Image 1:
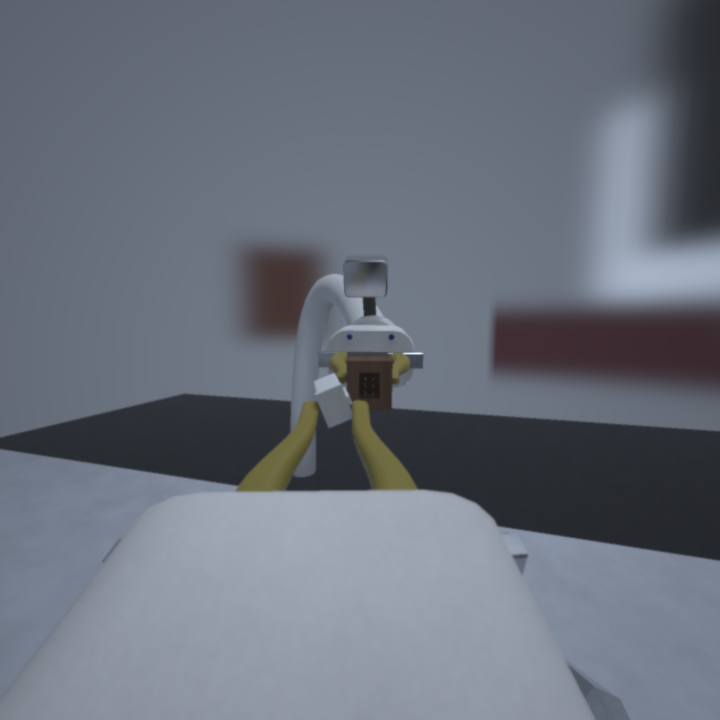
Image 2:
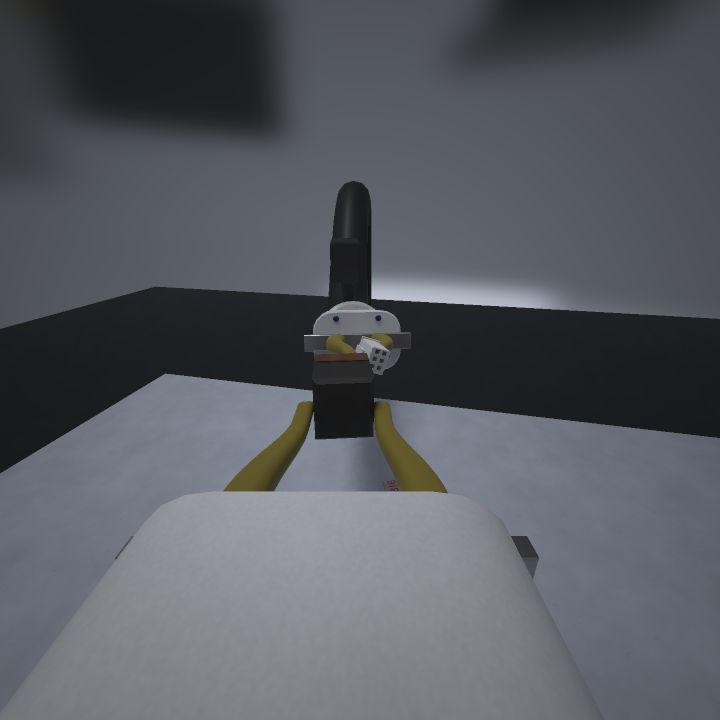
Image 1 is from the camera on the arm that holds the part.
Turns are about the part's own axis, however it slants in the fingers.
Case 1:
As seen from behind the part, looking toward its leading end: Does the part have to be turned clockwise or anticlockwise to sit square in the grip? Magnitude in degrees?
clockwise, 20 degrees
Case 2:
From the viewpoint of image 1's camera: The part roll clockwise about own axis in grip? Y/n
no
